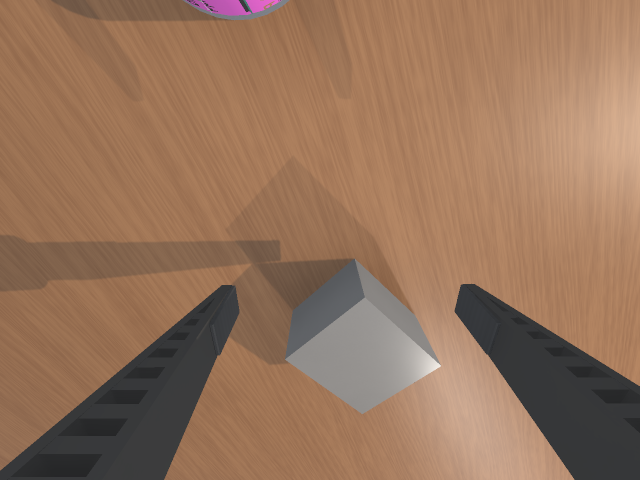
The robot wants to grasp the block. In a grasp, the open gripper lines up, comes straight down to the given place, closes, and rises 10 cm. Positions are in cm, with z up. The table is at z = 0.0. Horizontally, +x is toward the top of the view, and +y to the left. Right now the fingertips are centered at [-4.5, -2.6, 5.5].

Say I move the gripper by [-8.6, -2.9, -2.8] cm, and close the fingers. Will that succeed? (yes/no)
no

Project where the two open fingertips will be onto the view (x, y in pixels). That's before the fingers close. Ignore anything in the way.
[312, 385] and [452, 384]

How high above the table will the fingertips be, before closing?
2.7 cm
